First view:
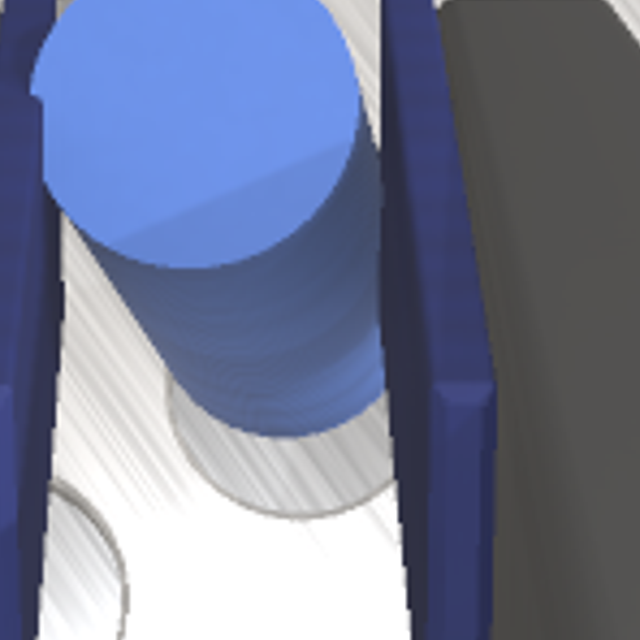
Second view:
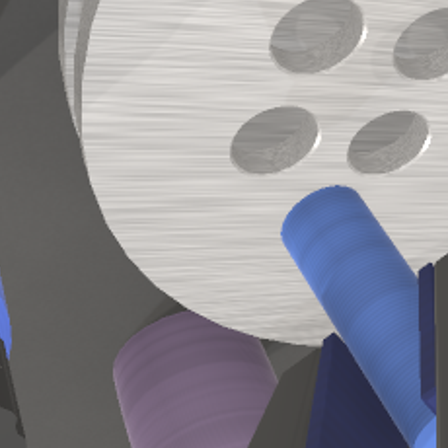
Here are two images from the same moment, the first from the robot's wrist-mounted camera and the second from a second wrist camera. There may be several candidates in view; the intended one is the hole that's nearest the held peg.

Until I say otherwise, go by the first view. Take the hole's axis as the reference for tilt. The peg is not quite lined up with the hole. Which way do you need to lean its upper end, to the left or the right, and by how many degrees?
To the right, 6°
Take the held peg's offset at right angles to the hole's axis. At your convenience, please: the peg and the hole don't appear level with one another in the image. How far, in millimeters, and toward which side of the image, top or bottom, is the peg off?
Toward the top, 1.0 mm
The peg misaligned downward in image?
No
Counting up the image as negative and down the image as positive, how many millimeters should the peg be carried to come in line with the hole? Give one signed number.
+1.0 mm
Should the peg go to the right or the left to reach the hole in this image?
The right
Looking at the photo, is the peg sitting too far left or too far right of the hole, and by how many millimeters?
Too far left, 0.9 mm
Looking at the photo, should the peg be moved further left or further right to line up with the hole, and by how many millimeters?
Further right, 0.9 mm
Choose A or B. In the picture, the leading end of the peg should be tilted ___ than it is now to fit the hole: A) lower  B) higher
B
